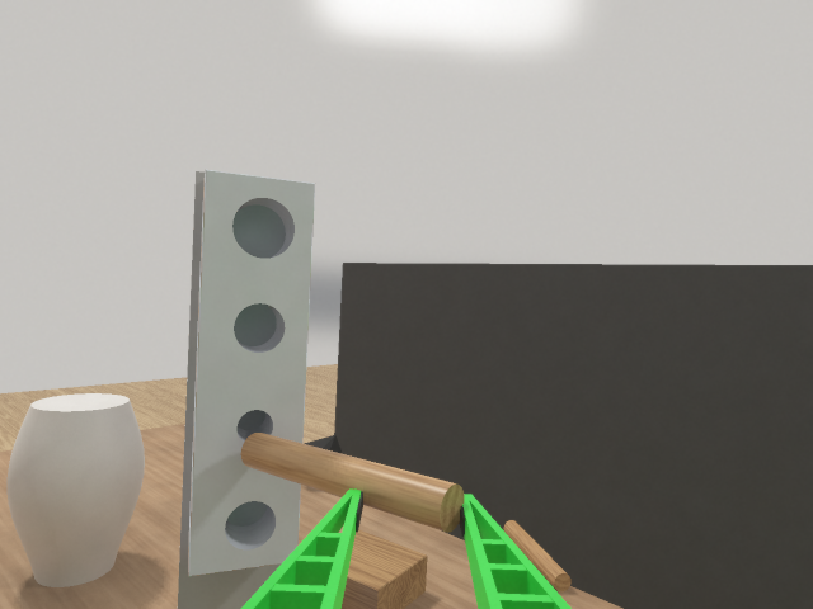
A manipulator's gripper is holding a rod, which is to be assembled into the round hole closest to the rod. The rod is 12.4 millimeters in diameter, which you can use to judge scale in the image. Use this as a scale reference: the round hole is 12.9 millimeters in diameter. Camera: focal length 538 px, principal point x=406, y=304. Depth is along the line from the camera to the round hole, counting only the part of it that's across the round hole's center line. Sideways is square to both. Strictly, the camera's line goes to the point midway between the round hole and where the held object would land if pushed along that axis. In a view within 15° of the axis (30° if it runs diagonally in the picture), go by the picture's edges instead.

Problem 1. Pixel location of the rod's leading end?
x=255, y=449

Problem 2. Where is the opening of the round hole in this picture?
x=255, y=427

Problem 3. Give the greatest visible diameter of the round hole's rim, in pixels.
37

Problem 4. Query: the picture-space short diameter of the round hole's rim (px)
34

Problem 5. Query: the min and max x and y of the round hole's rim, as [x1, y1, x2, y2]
[237, 409, 273, 444]

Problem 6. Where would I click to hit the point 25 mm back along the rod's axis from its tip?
x=303, y=464

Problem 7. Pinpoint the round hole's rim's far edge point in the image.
x=261, y=442

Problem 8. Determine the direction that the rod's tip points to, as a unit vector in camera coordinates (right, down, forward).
[-0.80, -0.02, 0.60]

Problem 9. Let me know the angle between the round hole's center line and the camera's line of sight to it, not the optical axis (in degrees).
16

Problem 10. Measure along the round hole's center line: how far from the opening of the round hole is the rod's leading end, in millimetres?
5.5 mm

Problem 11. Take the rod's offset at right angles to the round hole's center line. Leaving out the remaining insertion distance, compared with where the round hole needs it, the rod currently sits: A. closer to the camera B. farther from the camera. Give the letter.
B

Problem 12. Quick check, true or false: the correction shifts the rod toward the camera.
True

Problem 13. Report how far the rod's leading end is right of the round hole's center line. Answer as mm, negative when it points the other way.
-2.9

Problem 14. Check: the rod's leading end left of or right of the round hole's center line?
Left

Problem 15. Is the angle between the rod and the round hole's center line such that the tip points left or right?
Left

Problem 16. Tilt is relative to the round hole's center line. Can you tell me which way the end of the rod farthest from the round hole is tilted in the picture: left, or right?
Right
